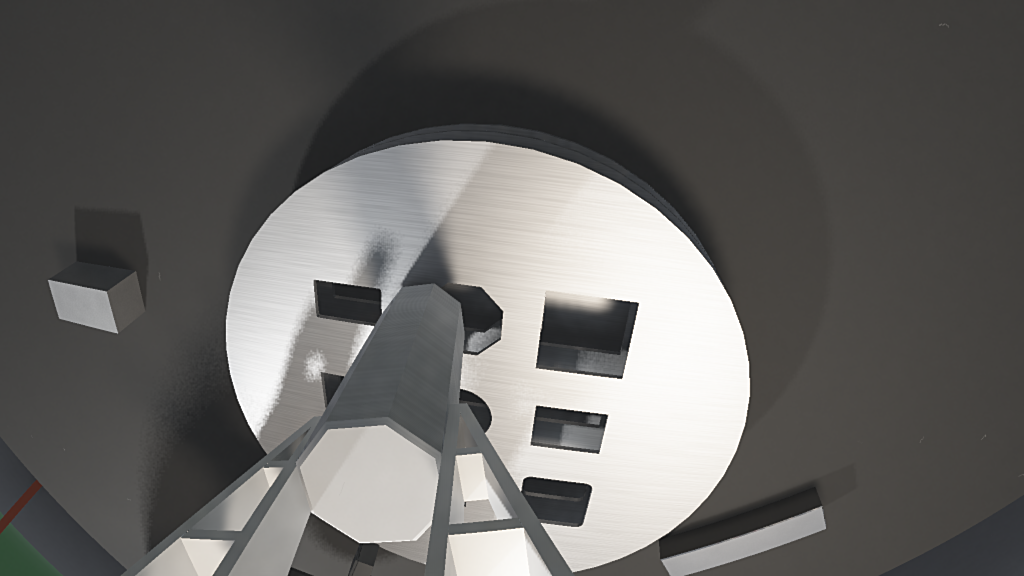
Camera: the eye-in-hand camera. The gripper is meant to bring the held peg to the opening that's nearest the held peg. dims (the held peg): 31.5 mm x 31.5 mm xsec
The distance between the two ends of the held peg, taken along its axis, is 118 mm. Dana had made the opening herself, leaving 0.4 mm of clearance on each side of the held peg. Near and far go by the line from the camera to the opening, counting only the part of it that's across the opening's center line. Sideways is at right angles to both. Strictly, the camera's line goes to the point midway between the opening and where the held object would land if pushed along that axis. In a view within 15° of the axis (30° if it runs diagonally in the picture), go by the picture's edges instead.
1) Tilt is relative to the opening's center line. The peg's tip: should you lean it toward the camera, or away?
toward

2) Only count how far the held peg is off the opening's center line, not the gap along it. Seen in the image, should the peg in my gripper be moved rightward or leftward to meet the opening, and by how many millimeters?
Rightward, 13.8 mm

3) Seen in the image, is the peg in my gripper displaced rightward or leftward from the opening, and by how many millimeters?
Leftward, 13.8 mm

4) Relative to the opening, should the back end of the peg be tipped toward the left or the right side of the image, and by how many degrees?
Toward the left side, 4 degrees

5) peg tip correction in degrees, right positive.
4
